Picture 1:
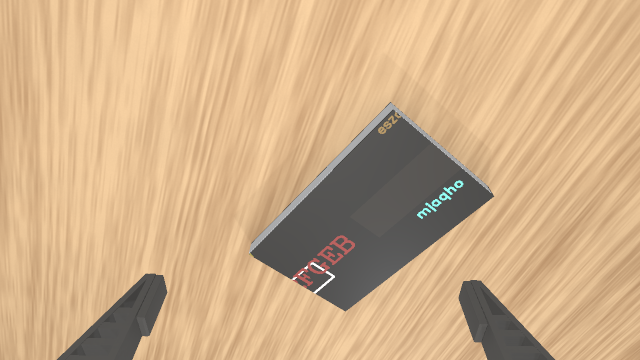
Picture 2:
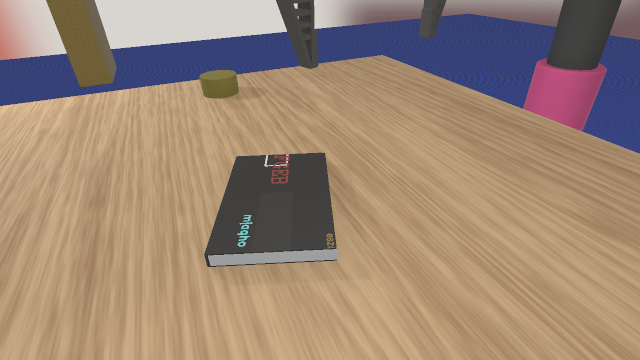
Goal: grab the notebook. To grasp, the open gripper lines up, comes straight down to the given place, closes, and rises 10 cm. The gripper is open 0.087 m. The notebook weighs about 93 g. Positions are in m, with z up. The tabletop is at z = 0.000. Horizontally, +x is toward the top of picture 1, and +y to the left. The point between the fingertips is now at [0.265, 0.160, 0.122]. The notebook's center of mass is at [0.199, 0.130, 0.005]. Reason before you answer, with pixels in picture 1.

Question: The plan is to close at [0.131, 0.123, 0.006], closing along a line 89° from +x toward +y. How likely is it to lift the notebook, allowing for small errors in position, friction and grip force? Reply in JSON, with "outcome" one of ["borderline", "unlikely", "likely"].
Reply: Open fingertips: [307, 297] and [431, 299]
Their height above the table: 0.006 m
Way in: clear.
The fingers overlap it by 0.005 m from their tips.
They meet a corner or a slope.
That's too steep for friction to hold.
Answer: {"outcome": "unlikely"}
